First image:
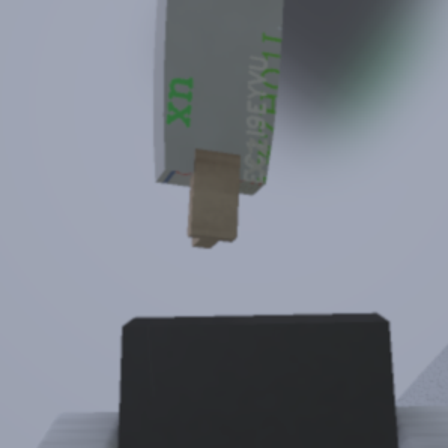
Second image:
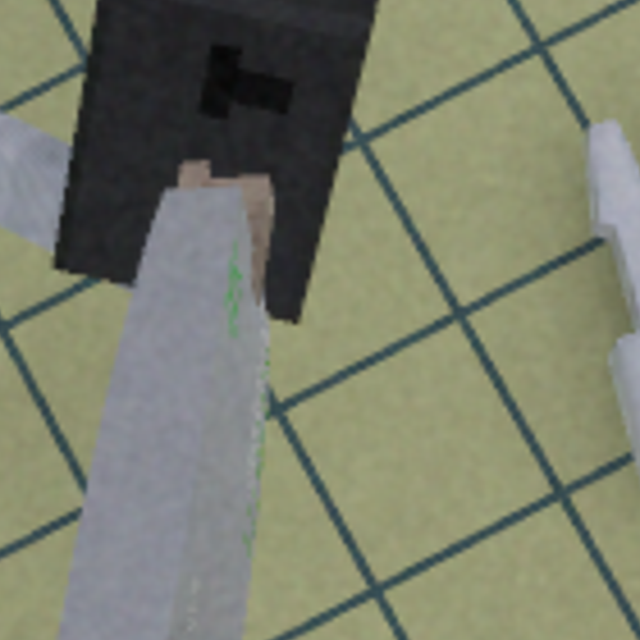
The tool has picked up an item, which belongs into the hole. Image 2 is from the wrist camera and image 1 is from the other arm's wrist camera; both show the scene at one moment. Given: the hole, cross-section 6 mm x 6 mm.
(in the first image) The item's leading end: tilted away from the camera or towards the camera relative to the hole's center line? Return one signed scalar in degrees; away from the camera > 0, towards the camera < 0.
-2
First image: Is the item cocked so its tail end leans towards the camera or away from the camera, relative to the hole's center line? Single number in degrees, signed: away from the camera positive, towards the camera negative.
+2
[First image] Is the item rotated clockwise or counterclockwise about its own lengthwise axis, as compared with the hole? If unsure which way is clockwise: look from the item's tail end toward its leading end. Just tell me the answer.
counterclockwise
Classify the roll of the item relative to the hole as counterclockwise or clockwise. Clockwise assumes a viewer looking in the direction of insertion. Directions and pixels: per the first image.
counterclockwise
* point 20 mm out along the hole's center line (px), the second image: [203, 267]
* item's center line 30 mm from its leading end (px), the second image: [175, 518]
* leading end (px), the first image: [207, 242]
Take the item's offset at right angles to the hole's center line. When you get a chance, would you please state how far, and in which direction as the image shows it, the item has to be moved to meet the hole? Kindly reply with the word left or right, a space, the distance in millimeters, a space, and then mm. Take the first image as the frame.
left 1.2 mm
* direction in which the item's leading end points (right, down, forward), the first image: [-0.03, 0.91, -0.41]
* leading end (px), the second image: [230, 191]
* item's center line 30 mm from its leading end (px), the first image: [219, 15]
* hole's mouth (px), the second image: [247, 88]
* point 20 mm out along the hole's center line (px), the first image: [196, 159]
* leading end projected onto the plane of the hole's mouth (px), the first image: [207, 331]
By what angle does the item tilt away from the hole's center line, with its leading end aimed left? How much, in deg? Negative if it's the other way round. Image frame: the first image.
+3
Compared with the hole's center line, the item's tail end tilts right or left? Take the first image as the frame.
right
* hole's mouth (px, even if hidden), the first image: [196, 330]
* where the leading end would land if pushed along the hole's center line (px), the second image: [251, 104]
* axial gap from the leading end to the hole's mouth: 10.1 mm
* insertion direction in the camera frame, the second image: [0.19, -0.64, 0.74]
